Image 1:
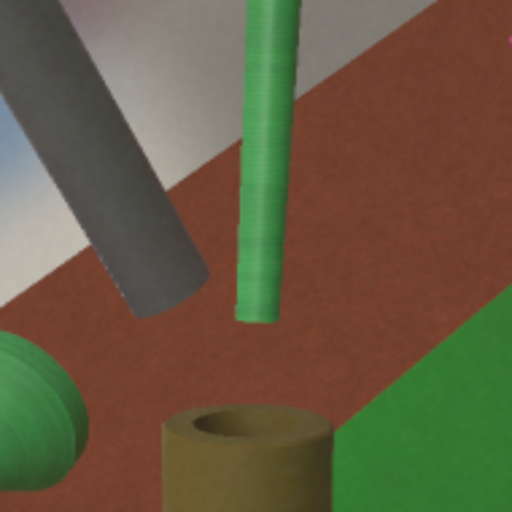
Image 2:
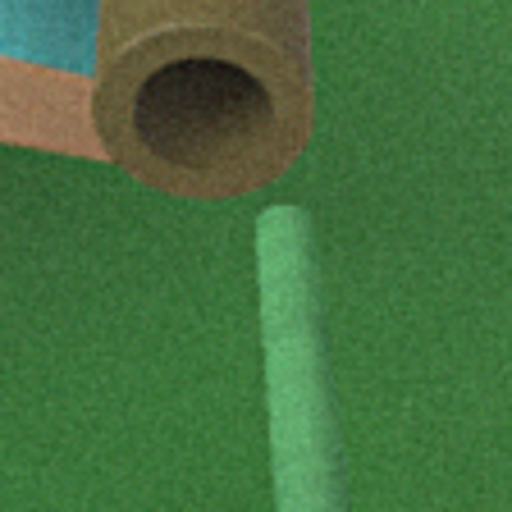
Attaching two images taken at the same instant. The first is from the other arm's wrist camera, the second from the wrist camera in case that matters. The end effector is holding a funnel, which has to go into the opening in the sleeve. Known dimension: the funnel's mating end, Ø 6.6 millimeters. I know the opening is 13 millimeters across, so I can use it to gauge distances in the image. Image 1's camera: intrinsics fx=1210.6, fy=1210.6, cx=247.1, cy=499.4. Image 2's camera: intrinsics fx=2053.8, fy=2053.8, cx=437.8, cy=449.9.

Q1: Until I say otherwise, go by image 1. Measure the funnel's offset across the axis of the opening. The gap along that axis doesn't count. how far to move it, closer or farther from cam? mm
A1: closer, 8 mm
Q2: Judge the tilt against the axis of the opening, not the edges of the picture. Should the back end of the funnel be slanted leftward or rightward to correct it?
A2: It should be slanted leftward.
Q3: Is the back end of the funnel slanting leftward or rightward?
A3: It slants rightward.
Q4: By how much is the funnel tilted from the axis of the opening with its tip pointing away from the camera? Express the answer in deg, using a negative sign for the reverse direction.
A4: -5
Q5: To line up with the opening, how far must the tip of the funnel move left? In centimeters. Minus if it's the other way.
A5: 0.1
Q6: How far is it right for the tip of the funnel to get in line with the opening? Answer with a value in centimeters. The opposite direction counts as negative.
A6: -0.1
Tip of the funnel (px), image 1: (257,320)
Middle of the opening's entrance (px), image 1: (247,423)
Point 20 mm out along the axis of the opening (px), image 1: (247,249)
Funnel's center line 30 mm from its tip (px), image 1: (271,58)
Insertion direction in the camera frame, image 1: [0.00, 0.95, 0.31]
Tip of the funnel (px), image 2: (284,226)
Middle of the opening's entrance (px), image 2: (203,115)
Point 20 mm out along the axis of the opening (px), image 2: (201,260)
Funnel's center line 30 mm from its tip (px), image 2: (312,489)
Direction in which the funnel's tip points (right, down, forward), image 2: [-0.12, -0.77, 0.62]
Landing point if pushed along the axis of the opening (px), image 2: (282,151)
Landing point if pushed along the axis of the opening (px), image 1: (257,406)
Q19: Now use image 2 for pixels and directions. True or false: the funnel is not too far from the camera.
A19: False
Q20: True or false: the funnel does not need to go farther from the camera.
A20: True
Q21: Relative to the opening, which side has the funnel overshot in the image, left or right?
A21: Right
